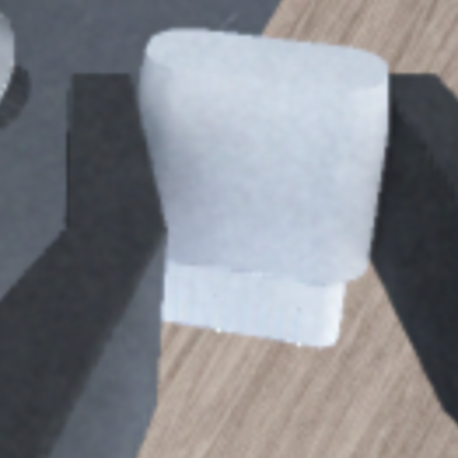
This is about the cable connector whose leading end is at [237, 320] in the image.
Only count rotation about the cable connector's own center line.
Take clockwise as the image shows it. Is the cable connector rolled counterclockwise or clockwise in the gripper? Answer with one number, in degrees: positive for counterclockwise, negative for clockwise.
-17
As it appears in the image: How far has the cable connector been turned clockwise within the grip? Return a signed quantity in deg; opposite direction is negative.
17
